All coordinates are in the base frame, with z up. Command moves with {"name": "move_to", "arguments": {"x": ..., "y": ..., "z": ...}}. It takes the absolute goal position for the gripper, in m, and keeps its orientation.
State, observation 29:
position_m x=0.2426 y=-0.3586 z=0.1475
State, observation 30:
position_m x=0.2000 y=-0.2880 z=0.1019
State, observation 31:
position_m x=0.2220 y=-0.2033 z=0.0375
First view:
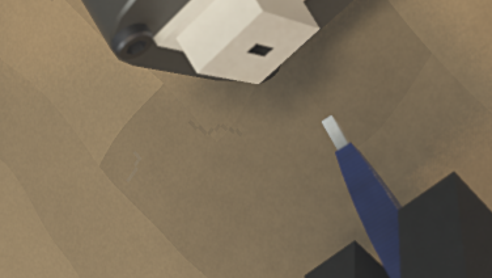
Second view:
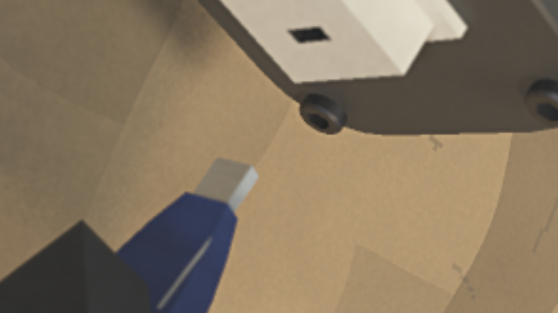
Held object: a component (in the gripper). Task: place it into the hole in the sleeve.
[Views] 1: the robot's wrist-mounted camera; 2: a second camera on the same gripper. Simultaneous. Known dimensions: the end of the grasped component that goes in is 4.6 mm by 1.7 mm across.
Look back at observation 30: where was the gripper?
x=0.2000 y=-0.2880 z=0.1019
